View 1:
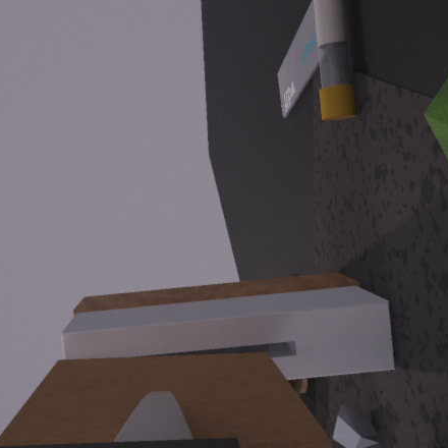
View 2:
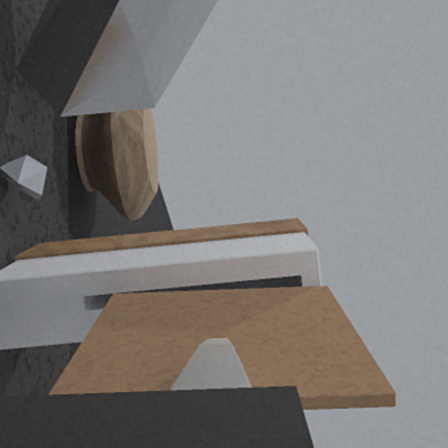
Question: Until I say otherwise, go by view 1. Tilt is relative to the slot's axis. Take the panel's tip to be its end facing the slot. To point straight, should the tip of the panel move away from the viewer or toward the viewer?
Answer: toward

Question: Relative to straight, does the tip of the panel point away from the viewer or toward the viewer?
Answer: away

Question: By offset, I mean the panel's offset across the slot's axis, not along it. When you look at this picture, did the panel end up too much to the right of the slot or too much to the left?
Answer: left

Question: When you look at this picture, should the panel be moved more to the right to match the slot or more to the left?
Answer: right

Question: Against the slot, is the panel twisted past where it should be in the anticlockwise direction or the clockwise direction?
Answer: clockwise

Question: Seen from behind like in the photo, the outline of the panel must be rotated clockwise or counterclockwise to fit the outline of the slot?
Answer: counterclockwise
